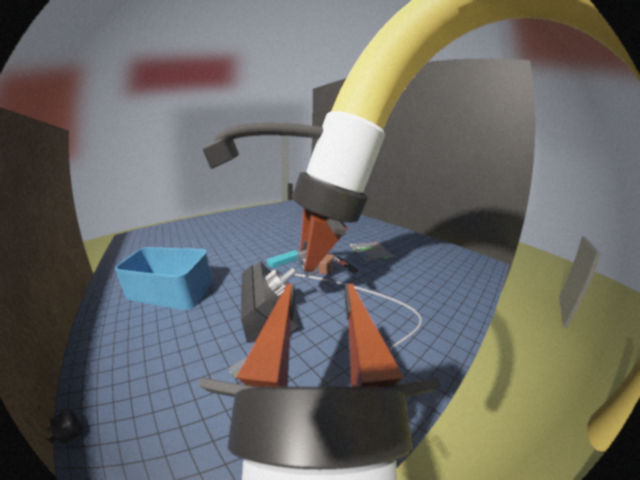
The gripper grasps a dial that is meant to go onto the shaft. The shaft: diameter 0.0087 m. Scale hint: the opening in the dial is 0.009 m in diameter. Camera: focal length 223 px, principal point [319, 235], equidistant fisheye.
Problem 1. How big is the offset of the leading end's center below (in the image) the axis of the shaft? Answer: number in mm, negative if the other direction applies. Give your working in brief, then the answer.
Leading end at [302, 265], shaft at [295, 270]
Gap along the axis ≈ 10.7 mm
Pushed straight on, it lands at [296, 270]
Its miss has a component of 0.9 px down in the image
Scale that way ≈ 0.78 px/mm
Offset = 0.9 / 0.78 = 1.2 mm
So: 1.2

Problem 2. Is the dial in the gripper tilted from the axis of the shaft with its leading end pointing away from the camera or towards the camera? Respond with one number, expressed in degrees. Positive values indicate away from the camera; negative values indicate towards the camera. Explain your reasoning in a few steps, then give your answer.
If it were straight, the dial would be seen about 82° from end-on
It's seen about 103° from end-on
Its back end leans 103 - 82 = 21° away from the camera, so its leading end points towards the camera
So: -21

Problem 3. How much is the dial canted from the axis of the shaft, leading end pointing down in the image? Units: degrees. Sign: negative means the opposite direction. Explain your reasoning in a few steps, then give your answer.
Leading end at [302, 265]
10 mm back along its center line: [309, 262]
If it were straight, that would be at [308, 260]
The difference has a component of 2.3 px down in the image
At about 0.78 px/mm, that's 2.3 / 0.78 = 2.9 mm
Its back end leans asin(2.9 / 10) = 17° that way, so its leading end points up in the image
So: -17

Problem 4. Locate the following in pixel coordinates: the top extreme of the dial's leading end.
[297, 254]

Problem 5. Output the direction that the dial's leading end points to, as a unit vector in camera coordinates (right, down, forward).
[-0.88, 0.33, -0.34]

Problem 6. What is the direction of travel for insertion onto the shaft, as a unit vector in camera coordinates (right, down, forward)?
[-0.77, 0.64, 0.00]
